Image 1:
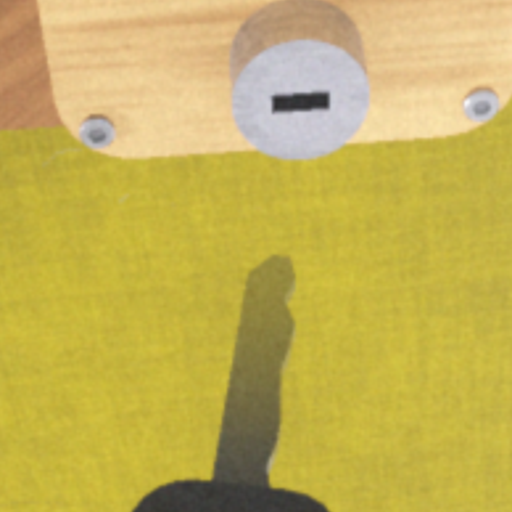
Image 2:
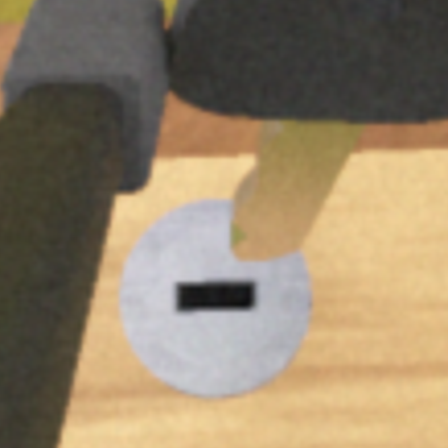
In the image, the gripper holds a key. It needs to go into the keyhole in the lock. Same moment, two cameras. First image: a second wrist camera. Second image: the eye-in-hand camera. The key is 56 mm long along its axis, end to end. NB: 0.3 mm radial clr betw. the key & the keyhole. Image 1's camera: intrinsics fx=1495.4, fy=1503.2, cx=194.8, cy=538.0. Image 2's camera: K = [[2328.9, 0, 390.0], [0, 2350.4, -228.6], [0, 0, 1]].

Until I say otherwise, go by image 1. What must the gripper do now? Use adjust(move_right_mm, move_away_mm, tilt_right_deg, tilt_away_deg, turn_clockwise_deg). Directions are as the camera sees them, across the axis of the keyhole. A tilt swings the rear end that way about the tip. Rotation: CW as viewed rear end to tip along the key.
adjust(4.2, -1.4, 11, -14, -1)
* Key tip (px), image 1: (281, 261)
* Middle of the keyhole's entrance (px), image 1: (300, 102)
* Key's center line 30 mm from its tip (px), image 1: (245, 477)
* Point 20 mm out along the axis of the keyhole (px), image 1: (309, 195)
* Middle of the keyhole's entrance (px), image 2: (215, 295)
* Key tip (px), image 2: (250, 248)
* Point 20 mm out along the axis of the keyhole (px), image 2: (207, 278)
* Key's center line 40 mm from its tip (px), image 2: (342, 54)
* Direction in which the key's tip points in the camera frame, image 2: [-0.21, 0.51, 0.83]
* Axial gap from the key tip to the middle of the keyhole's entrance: 30.5 mm
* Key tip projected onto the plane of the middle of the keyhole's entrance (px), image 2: (257, 278)
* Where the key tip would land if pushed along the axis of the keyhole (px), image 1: (270, 113)

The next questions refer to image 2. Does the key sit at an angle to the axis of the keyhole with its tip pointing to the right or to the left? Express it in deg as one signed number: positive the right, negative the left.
-10
